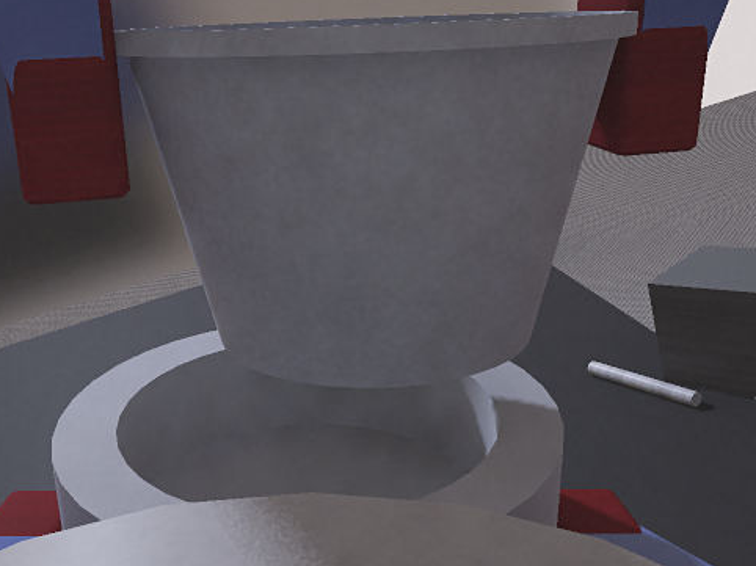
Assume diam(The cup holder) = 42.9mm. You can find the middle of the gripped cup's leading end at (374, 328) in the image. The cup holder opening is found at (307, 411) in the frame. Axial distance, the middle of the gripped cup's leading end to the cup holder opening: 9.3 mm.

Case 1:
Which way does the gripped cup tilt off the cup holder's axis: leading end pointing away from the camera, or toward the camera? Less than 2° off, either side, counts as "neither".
Toward
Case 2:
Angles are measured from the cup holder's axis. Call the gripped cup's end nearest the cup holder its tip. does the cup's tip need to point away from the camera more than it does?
yes
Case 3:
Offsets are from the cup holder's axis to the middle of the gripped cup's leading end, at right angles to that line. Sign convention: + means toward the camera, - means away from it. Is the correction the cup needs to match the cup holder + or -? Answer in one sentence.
The correction is +.
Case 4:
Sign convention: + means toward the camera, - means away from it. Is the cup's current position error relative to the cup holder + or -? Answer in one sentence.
The error is -.
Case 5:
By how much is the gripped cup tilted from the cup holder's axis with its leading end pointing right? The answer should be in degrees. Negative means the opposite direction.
0.7
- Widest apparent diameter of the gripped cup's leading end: 307 px
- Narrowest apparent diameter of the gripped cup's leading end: 103 px
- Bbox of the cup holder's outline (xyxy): [116, 338, 497, 518]
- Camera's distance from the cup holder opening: 10.5 cm
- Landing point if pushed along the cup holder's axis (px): (374, 402)
